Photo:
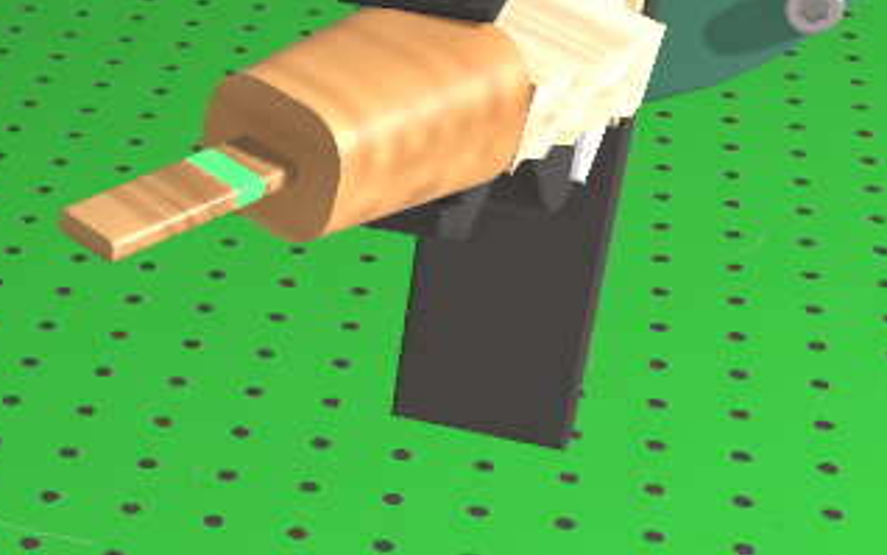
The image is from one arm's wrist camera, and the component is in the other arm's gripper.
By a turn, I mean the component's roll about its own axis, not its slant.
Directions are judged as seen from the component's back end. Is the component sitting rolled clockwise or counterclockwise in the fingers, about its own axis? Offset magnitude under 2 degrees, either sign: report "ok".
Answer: counterclockwise
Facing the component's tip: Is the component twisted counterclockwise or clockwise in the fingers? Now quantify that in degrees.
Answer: clockwise, 7 degrees
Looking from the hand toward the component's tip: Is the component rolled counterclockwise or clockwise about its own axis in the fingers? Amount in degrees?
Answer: counterclockwise, 7 degrees
